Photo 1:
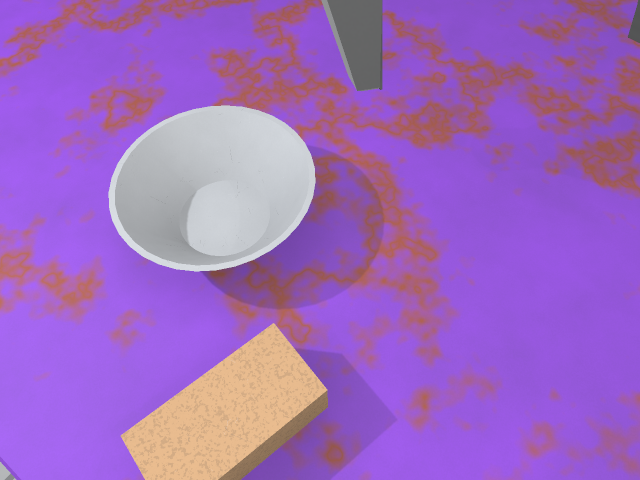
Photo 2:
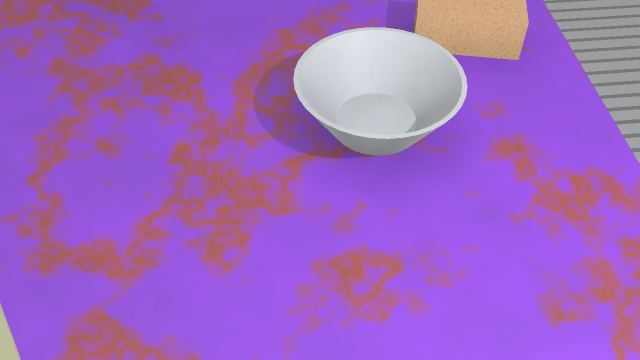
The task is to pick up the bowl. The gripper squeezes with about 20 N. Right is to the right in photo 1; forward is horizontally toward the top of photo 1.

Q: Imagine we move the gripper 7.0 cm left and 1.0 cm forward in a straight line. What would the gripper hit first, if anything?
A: Nothing
